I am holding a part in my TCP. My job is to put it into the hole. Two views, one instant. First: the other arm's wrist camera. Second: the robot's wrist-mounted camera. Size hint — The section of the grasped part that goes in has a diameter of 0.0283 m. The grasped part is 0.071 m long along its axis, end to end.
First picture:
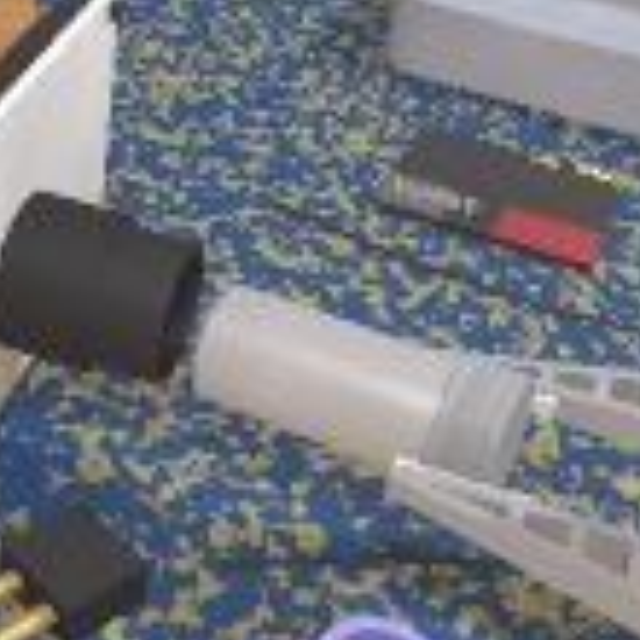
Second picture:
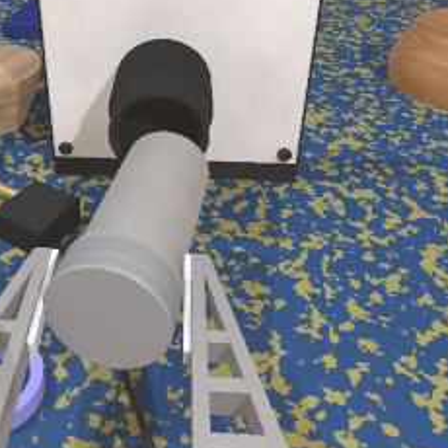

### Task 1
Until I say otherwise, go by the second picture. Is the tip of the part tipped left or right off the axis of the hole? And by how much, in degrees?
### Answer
right, 10 degrees

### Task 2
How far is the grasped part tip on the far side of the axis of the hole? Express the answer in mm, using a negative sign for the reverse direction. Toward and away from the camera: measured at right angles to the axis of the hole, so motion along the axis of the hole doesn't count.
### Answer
+7

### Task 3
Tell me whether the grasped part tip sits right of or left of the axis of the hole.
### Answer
right

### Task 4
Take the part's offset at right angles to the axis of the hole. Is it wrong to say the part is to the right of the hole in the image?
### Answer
No

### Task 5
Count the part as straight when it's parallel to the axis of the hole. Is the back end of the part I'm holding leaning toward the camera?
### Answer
Yes.

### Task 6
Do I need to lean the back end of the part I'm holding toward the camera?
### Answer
No.
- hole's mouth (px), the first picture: (180, 314)
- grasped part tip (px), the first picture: (214, 337)
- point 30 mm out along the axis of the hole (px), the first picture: (304, 351)
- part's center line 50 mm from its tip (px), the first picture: (414, 411)
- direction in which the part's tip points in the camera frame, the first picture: [-0.84, -0.30, 0.45]
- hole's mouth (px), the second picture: (158, 136)
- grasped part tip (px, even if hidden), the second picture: (168, 166)
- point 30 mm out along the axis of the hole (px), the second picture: (154, 188)
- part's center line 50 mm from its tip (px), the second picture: (129, 260)
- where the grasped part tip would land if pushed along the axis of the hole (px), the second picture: (168, 153)
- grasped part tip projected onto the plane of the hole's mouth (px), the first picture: (182, 328)

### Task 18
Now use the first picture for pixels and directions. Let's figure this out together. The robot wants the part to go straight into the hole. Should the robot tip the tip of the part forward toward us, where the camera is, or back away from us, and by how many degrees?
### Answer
Forward toward us, 10 degrees.

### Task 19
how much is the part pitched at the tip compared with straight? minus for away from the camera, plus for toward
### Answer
-10°
